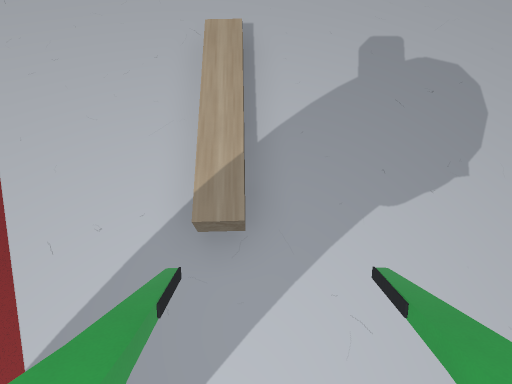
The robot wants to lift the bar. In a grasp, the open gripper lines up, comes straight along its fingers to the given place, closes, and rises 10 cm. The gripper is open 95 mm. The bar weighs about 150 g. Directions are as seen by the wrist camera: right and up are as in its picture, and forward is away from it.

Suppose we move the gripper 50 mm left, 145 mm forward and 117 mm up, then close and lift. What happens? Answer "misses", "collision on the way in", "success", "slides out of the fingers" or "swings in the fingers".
success
